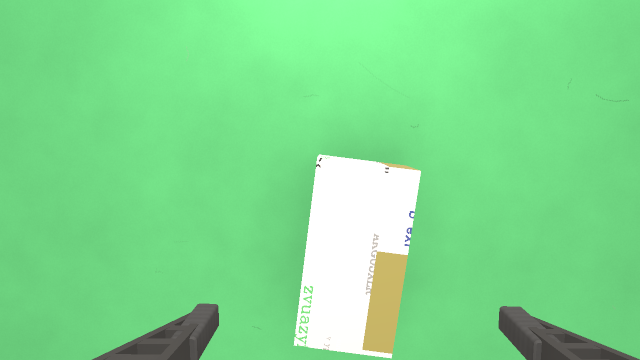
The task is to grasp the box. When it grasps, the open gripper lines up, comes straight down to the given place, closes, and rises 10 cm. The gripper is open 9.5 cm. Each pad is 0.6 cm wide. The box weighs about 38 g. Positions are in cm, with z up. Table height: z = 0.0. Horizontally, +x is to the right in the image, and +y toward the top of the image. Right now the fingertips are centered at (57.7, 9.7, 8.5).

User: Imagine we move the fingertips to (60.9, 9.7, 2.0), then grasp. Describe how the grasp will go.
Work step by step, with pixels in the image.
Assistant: Open fingertips: (317, 256) and (503, 257)
Their height above the table: 2.0 cm
Way in: a finger hits the box at (314, 273).
Answer: A finger hits the box on the way in.
